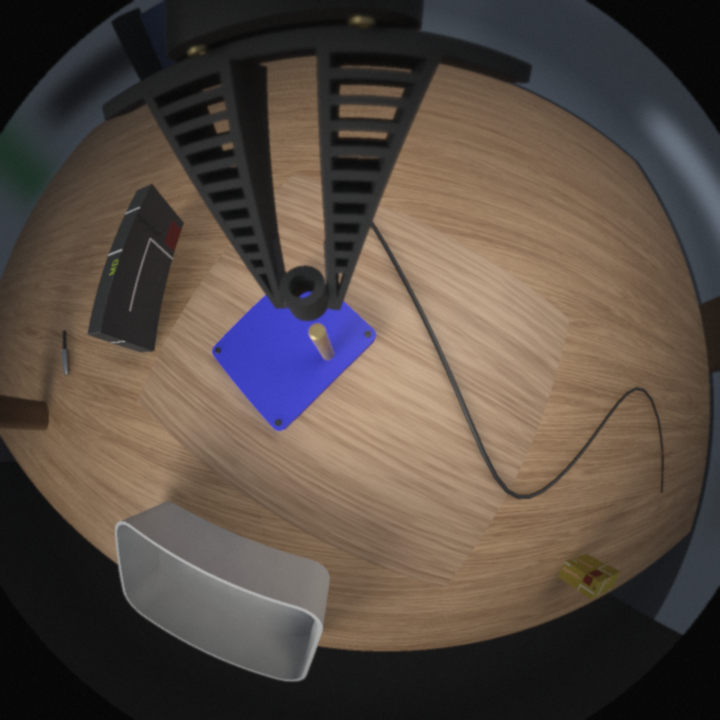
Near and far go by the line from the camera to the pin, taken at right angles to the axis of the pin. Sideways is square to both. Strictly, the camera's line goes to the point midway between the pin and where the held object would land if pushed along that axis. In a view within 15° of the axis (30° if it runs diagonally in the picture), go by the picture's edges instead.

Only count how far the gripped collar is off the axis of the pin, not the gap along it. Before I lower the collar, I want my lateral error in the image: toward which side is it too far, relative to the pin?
The right.
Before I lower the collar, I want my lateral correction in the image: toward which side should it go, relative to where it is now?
The left.
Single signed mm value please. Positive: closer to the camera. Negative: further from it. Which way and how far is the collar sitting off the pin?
-4.0
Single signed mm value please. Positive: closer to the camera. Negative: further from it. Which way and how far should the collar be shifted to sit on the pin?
4.0
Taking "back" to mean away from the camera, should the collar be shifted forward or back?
forward
